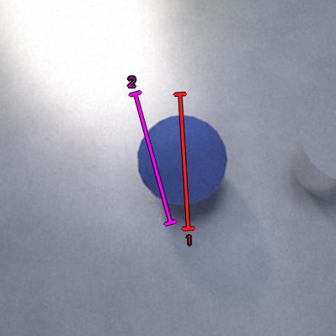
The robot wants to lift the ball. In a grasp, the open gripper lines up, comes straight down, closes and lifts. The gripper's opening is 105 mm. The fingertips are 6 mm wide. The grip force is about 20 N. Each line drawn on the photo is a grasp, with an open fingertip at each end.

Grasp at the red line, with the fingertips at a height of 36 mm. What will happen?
It's held firmly, and lifts cleanly.
